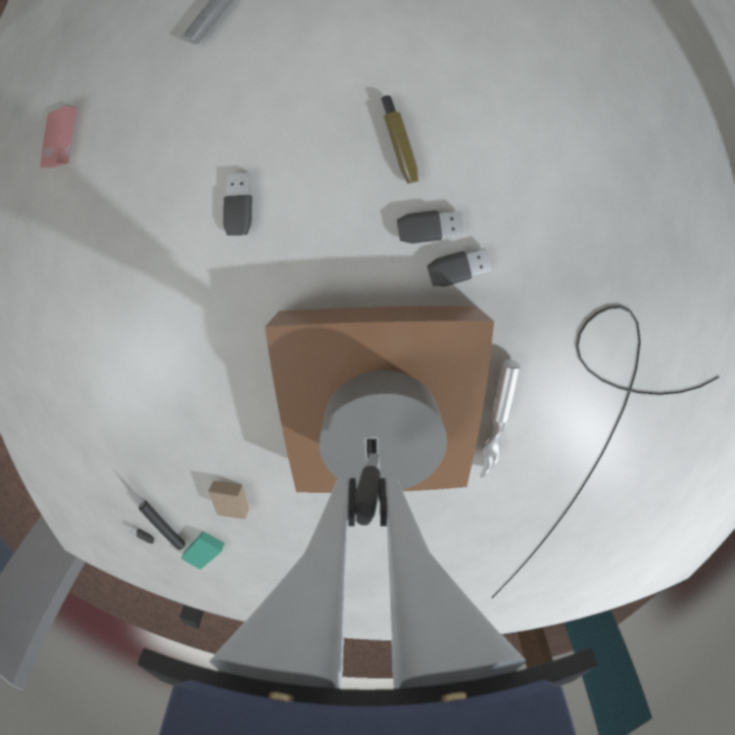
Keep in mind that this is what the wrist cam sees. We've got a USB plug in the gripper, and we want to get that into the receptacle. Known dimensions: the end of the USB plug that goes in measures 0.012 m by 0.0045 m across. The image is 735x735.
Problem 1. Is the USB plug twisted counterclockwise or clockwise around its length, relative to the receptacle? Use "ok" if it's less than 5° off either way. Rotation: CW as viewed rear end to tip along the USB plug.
ok
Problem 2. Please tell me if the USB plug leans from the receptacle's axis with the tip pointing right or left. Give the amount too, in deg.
Right, 7.8°
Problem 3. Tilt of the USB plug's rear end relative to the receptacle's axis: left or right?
Left
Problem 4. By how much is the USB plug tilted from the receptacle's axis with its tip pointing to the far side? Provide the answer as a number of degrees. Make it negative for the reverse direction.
9.5
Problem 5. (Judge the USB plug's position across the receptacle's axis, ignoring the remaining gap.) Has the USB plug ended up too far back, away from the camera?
No
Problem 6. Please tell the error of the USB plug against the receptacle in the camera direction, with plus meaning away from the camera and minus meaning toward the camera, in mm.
-2.4 mm
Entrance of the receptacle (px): (371, 448)
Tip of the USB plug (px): (374, 465)
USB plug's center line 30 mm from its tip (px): (364, 508)
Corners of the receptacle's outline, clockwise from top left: (366, 438), (377, 438), (377, 458), (366, 458)
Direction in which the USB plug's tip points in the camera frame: [0.14, -0.27, 0.95]
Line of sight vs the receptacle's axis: 39.4°
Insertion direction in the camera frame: [0.00, -0.43, 0.90]
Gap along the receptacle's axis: 0.0144 m
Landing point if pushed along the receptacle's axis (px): (374, 444)
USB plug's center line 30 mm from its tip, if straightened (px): (376, 518)
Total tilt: 12.3°
